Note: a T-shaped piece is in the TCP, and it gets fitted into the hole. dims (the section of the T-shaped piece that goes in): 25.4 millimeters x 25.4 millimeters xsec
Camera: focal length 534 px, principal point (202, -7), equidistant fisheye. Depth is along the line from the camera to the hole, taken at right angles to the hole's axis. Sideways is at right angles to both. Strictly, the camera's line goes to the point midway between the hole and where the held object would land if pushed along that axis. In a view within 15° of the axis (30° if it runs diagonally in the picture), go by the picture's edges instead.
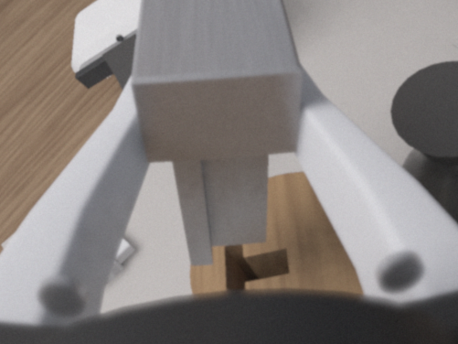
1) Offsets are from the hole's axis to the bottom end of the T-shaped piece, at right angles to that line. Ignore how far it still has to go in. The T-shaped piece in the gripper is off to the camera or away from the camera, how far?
To the camera, 4.0 mm.
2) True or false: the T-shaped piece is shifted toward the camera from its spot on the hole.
True
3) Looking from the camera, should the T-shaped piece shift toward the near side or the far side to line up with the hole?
Far side
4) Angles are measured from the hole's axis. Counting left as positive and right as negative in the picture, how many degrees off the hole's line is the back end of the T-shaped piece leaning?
-15°
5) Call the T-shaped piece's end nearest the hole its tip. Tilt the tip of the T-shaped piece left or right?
Right
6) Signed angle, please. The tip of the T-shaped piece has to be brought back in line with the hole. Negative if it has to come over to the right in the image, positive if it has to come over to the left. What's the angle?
-15°
